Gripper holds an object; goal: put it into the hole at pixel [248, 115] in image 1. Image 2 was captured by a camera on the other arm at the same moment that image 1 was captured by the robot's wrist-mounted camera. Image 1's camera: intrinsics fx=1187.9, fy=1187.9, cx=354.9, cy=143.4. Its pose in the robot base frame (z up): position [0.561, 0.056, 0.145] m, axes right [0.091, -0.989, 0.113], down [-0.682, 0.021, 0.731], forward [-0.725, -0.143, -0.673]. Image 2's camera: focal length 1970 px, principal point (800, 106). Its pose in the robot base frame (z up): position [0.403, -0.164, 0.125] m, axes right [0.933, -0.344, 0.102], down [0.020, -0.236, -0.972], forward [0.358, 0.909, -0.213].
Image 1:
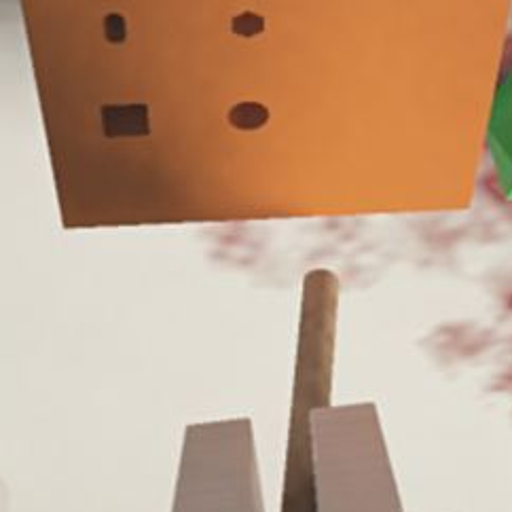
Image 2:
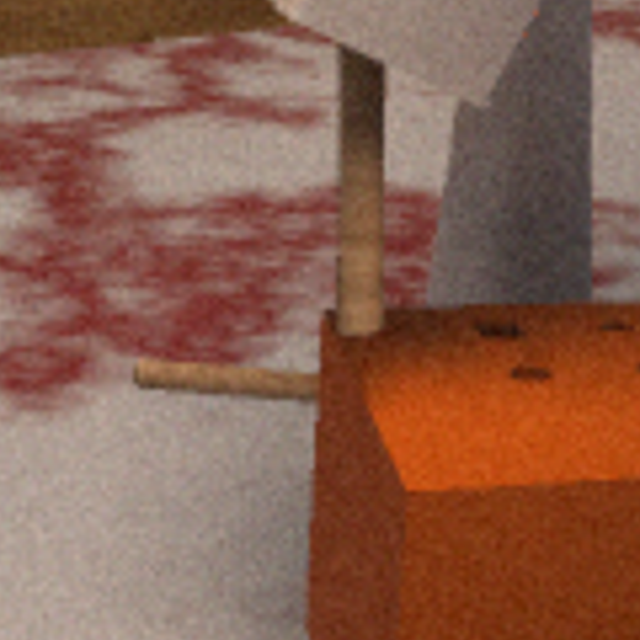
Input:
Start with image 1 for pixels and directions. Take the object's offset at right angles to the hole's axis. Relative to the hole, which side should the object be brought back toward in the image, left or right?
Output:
Left
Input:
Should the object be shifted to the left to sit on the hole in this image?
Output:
Yes
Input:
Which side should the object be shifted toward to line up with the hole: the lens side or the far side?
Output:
the lens side
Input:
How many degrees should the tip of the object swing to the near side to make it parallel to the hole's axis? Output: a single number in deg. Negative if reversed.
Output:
0
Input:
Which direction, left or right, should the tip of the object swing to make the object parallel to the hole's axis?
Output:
Left
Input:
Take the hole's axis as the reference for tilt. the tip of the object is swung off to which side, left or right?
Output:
right
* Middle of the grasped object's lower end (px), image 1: (321, 276)
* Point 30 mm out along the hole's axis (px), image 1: (263, 318)
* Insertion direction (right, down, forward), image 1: [-0.11, -0.73, 0.67]
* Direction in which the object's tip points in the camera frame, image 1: [0.05, -0.74, 0.67]
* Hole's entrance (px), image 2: (530, 373)
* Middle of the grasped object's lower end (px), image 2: (359, 334)
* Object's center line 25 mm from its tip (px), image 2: (362, 102)
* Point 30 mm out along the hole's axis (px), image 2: (549, 124)
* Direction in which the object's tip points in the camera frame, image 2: [-0.03, 1.00, 0.07]
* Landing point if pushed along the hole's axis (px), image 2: (355, 411)
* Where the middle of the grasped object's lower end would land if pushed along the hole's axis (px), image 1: (315, 224)
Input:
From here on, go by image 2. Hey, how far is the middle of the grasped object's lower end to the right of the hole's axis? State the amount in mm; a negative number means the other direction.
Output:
-19.1
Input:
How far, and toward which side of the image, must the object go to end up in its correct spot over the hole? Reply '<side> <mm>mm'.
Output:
right 19.1mm
